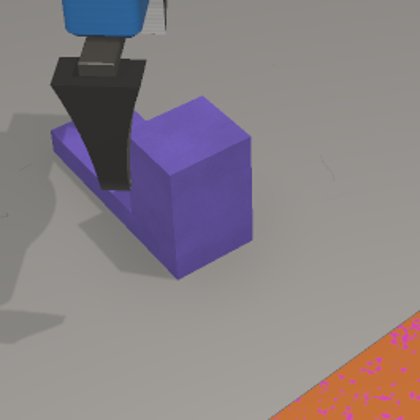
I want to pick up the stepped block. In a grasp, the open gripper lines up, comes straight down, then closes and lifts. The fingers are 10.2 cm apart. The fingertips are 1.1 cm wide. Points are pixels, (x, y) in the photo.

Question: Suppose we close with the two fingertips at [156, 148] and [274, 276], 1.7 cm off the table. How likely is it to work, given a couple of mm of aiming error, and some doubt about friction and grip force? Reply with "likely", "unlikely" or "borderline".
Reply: likely
